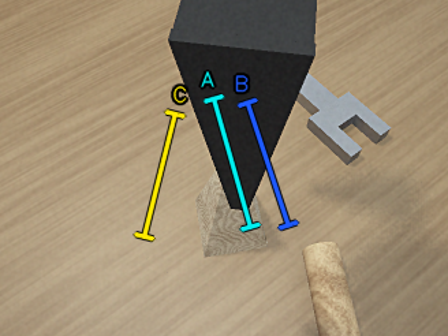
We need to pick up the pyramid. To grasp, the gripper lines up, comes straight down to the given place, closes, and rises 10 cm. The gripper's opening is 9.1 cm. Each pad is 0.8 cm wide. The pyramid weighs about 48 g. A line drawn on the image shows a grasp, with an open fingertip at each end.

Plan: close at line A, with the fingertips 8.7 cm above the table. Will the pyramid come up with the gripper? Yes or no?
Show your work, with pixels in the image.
Open fingertips: [213, 98] and [250, 226]
Way in: clear.
The fingers overlap it by 1.1 cm from their tips.
Width at the pads: 0.7 cm
Once gripped, the pads press on it about 15° from head-on.
Weight: about 48 g
Center of mass: [230, 207], 0.0 cm horizontally from the middle of where it's gripped
The pads can hold that.
Answer: Yes
